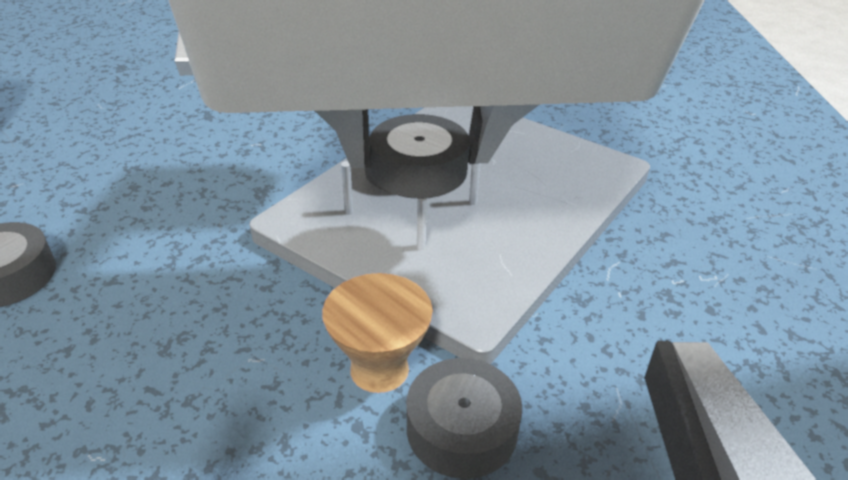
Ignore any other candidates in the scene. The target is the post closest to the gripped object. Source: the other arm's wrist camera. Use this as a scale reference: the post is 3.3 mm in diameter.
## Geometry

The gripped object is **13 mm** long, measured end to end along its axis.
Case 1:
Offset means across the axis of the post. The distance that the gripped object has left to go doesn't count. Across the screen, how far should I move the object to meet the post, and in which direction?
1 mm to the right
